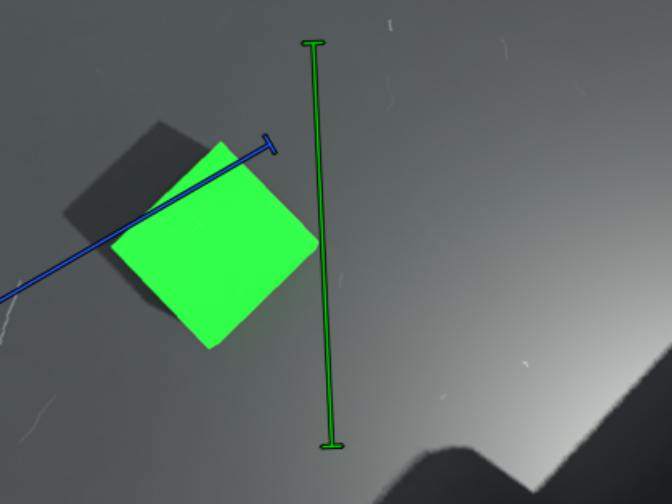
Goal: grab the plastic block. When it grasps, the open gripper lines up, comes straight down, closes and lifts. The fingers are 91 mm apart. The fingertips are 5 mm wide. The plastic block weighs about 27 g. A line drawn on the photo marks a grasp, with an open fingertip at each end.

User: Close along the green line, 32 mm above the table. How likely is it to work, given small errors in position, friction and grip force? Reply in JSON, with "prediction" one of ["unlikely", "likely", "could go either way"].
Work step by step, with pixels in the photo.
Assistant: Open fingertips: (313, 43) and (331, 446)
Way in: clear.
Between the pads: nothing. They close 6 mm short of it.
Answer: {"prediction": "unlikely"}
